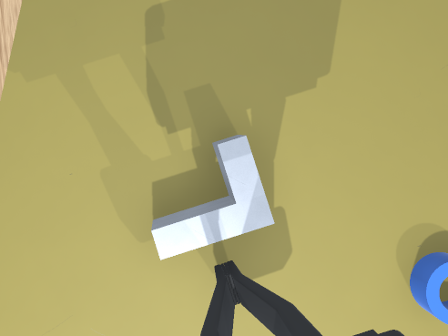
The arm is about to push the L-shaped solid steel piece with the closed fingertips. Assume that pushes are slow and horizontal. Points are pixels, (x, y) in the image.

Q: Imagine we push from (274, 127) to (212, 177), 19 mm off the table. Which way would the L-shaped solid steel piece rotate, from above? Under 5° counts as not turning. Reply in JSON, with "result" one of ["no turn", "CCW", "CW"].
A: {"result": "CCW"}
